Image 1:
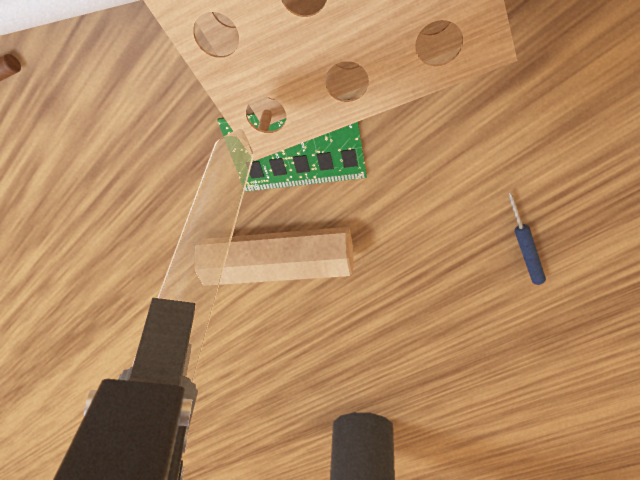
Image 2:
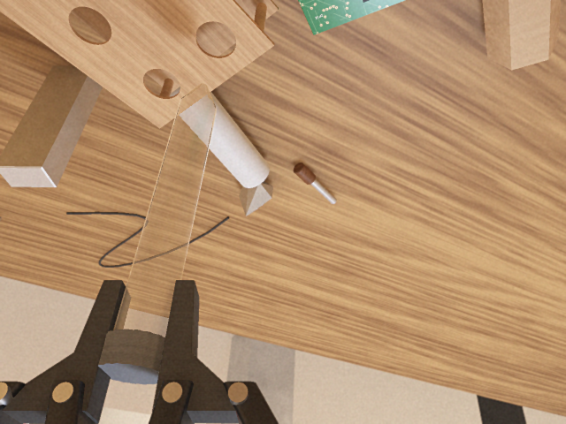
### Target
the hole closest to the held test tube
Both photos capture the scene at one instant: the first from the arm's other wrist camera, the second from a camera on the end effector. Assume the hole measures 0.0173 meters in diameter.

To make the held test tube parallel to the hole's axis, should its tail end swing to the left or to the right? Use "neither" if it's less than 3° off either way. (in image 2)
neither

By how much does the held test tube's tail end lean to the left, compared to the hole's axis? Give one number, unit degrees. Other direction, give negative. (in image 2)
0

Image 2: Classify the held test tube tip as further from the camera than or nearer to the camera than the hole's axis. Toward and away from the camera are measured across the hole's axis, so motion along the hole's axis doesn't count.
Further
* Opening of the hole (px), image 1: [266, 115]
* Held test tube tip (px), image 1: [240, 132]
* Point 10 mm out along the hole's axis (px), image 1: [262, 128]
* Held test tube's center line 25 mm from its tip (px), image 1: [227, 172]
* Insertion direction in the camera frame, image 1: [0.07, -0.71, 0.70]
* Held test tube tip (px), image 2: [203, 87]
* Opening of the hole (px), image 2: [215, 40]
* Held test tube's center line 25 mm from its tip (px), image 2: [192, 129]
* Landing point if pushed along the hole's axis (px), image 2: [211, 56]
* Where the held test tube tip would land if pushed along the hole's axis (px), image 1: [249, 104]

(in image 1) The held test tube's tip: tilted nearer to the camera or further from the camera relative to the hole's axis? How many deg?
0°
